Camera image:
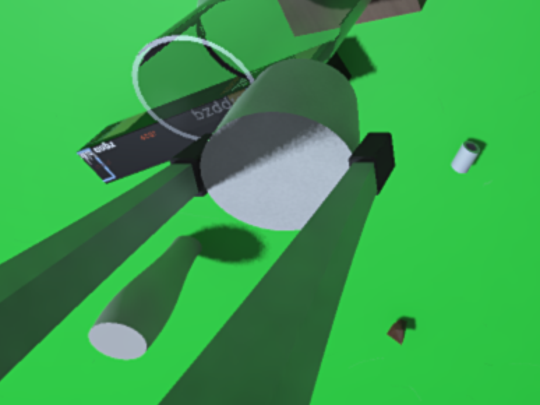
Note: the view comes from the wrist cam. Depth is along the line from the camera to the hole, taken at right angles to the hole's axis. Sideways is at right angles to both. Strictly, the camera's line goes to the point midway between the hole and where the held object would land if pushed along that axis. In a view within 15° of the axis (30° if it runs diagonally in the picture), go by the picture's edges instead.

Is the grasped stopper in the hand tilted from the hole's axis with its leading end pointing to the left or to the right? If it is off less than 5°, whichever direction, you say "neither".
left
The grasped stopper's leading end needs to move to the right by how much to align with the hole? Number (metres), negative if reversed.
-0.0237
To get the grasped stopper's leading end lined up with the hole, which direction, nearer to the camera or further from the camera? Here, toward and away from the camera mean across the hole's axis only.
further
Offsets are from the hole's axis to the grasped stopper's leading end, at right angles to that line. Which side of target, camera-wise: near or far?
Near.
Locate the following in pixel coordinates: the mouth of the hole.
[197, 91]
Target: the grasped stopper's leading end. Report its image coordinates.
[305, 103]
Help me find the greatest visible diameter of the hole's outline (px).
124 px
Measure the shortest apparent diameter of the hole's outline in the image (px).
89 px
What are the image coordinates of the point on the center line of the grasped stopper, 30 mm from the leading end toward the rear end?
[284, 163]
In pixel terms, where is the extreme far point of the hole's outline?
[169, 125]
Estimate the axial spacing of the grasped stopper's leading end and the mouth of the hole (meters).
0.0096 m
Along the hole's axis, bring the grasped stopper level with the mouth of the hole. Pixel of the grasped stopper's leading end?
[316, 87]
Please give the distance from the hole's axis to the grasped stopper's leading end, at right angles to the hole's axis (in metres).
0.0345 m
